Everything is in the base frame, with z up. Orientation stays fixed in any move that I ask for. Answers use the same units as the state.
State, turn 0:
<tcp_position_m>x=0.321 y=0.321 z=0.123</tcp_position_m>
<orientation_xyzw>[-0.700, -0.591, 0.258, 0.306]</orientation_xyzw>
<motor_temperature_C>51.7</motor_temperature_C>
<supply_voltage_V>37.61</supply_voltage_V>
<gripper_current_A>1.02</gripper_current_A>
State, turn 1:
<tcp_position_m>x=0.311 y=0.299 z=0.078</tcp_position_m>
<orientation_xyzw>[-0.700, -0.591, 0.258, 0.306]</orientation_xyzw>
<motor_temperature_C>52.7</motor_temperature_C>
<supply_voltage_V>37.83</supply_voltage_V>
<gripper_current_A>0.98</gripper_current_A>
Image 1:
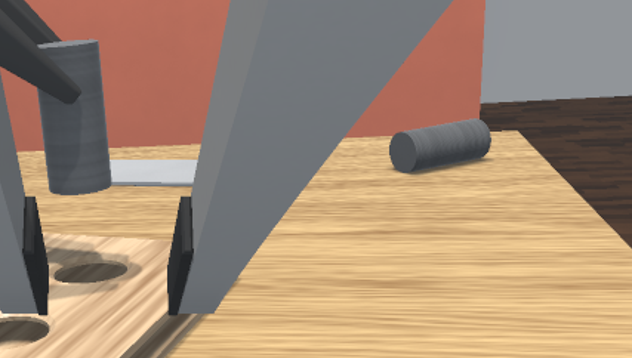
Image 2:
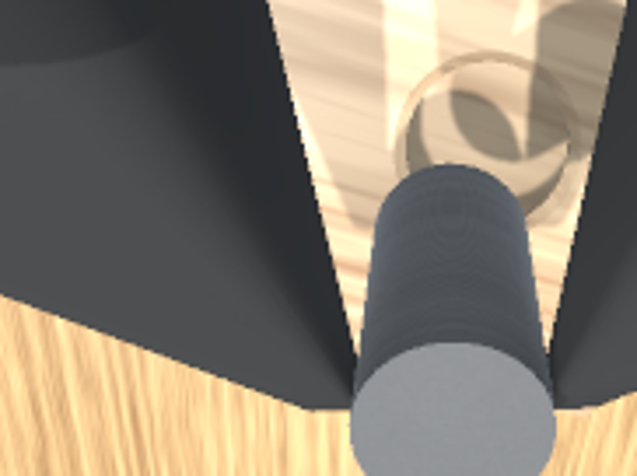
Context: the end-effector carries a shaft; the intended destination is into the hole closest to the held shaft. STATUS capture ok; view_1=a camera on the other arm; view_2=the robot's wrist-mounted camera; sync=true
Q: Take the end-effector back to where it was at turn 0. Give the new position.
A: x=0.321 y=0.321 z=0.123
